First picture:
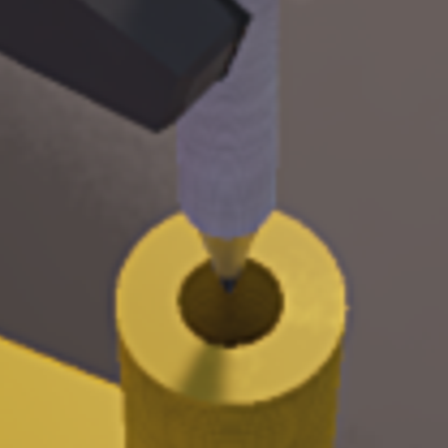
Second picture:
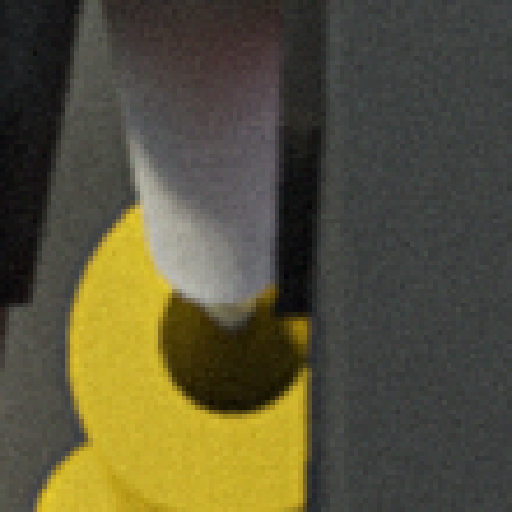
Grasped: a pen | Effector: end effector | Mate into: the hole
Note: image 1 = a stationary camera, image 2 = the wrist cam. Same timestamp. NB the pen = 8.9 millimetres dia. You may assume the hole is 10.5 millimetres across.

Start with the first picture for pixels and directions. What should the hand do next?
It's lined up and straight, so slide it straight in.
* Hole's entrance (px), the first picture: [230, 301]
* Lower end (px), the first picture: [228, 288]
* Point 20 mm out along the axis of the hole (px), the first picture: [231, 192]
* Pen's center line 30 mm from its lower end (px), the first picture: [226, 119]
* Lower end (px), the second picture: [234, 326]
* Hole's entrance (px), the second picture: [235, 332]
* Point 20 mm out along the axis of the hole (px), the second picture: [218, 214]
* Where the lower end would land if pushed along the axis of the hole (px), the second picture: [235, 336]
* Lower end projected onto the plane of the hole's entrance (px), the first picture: [228, 299]
